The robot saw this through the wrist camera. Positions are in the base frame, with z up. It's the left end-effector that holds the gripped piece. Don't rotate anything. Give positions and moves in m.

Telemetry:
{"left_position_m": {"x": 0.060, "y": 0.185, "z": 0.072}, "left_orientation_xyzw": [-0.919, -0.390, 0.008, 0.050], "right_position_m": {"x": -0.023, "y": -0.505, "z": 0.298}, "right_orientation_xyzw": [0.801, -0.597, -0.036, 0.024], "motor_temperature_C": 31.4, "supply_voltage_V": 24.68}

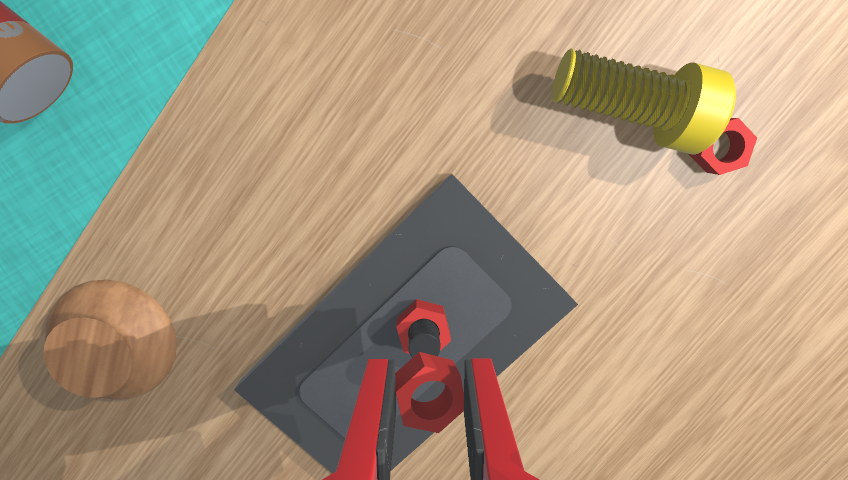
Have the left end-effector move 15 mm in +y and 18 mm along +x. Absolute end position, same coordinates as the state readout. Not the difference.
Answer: {"x": 0.078, "y": 0.200, "z": 0.072}
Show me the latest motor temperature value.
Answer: 31.4 C
